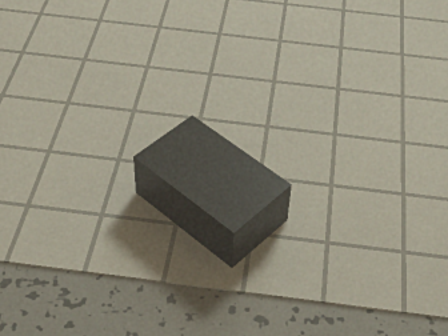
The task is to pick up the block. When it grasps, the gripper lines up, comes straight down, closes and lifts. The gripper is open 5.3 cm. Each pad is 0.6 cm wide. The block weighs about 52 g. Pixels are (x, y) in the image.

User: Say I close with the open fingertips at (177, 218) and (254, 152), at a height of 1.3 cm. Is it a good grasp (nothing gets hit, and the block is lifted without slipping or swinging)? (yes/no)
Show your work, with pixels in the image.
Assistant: Way in: clear.
The fingers overlap it by 1.2 cm from their tips.
Width at the pads: 3.7 cm
Once gripped, the pads press on it head-on.
Weight: about 52 g
Center of mass: (211, 188), 0.1 cm horizontally from the middle of where it's gripped
The pads can hold that.
Answer: yes
